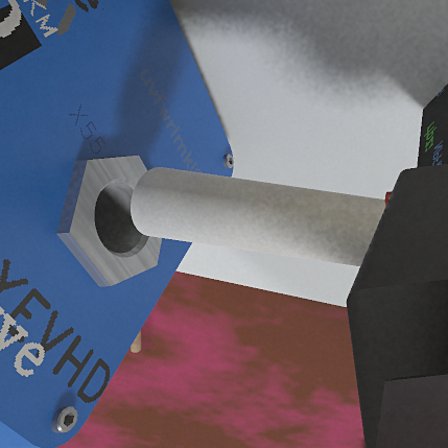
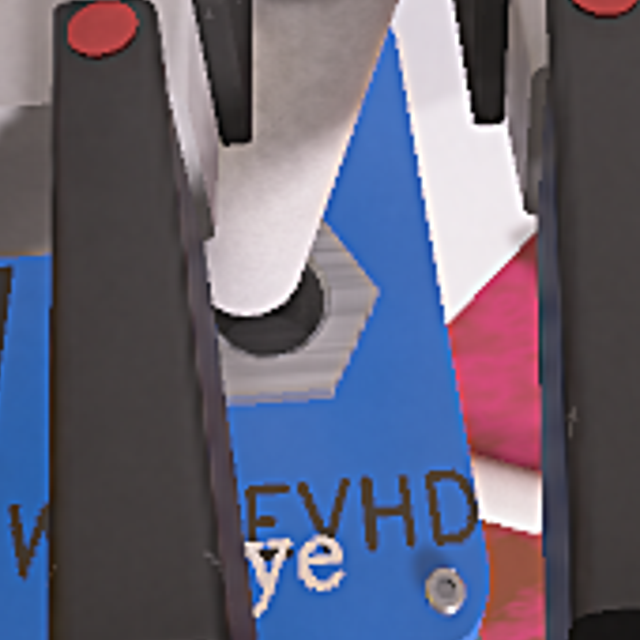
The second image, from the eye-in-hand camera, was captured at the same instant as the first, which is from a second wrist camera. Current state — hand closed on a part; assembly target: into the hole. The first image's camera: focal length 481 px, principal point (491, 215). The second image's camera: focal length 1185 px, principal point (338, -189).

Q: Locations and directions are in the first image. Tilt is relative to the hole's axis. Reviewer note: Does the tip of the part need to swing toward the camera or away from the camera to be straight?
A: The tip needs to swing 2.7° toward the camera.
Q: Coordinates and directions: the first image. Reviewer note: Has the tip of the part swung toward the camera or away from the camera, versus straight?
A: The tip has swung 2.7° away from the camera.
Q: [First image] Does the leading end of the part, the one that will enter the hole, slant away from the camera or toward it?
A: away
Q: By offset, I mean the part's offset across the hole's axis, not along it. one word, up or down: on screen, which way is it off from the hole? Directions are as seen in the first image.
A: up
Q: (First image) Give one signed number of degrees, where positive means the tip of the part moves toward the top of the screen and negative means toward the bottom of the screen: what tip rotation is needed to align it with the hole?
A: -10.4
